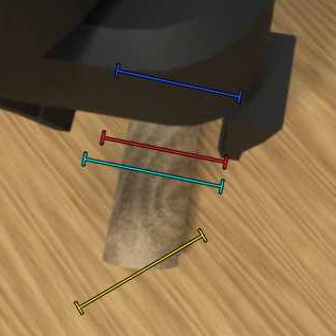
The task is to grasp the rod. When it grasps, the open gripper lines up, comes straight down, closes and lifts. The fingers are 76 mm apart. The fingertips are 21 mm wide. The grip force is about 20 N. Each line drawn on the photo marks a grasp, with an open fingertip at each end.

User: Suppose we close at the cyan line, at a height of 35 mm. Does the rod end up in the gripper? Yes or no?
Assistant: No
